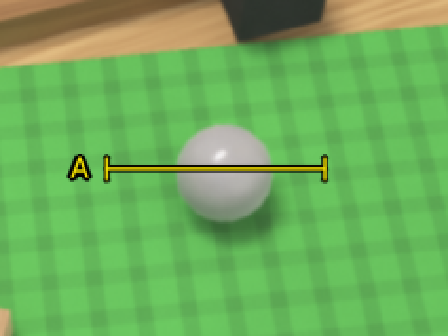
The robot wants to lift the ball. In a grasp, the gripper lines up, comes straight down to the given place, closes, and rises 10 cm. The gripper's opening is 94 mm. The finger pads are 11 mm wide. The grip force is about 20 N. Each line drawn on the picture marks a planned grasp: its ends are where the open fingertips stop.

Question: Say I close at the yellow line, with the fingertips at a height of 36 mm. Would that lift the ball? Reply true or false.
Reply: false
